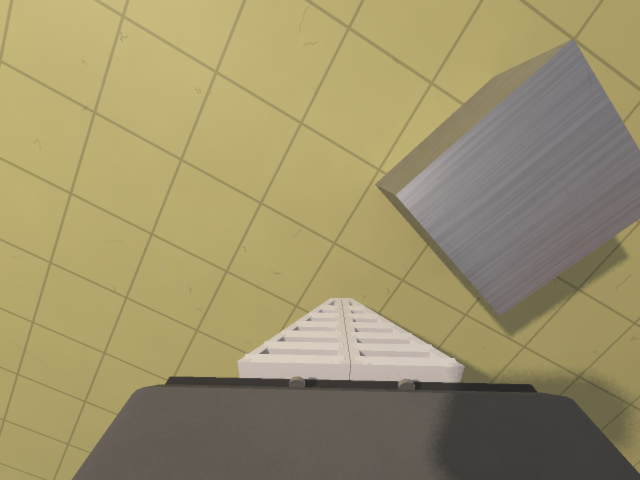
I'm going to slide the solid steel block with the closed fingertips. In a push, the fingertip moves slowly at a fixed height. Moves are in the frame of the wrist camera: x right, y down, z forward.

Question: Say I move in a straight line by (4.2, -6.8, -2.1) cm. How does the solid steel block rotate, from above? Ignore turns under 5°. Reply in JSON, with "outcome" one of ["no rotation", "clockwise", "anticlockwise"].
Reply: {"outcome": "clockwise"}

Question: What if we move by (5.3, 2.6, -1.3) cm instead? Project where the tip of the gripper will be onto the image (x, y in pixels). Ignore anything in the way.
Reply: (459, 369)

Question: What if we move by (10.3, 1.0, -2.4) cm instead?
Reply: (592, 343)

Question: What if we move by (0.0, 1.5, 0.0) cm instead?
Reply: (340, 335)

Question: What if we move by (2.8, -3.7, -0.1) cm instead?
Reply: (396, 231)
